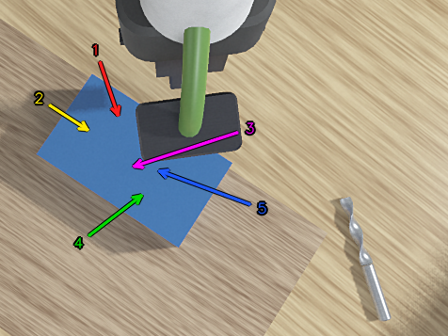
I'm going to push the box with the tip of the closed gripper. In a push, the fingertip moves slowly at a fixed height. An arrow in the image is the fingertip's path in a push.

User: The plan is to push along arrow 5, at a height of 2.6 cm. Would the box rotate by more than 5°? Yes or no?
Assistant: No
